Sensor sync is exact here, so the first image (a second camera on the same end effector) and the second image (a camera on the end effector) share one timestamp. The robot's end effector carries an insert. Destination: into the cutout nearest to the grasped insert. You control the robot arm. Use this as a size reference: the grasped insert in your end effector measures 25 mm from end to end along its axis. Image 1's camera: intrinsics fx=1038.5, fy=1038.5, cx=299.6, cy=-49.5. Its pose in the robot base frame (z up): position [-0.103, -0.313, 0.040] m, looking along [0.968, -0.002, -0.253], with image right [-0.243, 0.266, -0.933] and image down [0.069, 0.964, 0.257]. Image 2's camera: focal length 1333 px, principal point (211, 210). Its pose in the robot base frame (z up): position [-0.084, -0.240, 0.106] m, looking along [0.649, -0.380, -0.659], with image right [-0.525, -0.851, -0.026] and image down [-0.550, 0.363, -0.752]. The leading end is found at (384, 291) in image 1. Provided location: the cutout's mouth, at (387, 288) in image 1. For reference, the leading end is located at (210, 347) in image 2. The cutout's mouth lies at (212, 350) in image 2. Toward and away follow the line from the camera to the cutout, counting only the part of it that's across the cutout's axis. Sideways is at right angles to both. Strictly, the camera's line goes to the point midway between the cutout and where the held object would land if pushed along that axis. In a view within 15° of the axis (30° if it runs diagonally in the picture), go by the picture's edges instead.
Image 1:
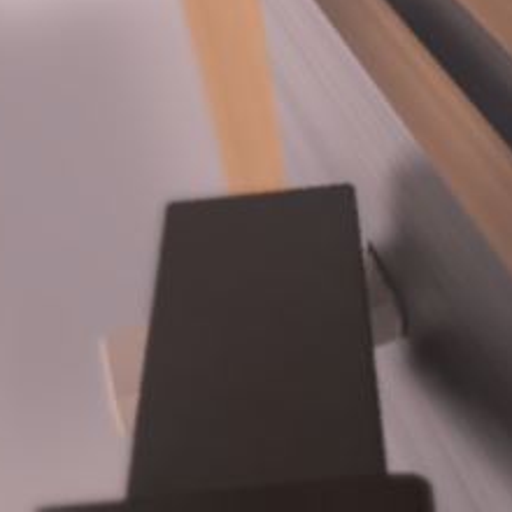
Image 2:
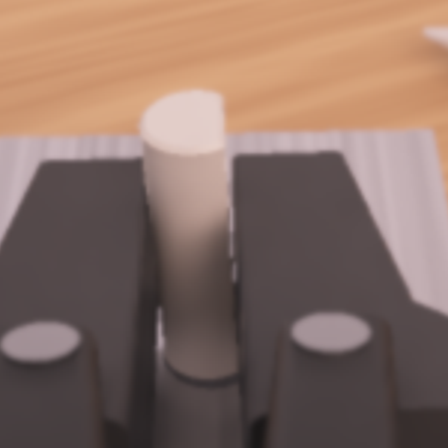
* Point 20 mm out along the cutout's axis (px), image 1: (174, 367)
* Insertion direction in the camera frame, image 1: [0.93, -0.26, 0.25]
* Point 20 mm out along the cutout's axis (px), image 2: (206, 181)
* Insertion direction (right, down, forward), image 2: [0.03, 0.75, 0.66]
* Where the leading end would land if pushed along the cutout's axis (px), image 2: (210, 350)
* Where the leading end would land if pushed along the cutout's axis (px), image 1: (387, 289)
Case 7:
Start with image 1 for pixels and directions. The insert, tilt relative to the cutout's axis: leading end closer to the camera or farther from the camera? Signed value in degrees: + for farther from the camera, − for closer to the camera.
-3
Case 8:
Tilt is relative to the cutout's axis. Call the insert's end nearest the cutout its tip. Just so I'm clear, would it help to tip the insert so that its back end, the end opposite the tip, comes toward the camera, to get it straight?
Yes
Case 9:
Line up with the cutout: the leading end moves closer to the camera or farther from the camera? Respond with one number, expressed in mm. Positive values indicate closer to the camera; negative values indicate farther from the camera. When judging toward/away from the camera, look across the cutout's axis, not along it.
0.1
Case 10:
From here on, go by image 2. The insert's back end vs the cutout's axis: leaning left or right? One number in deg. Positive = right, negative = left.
-2
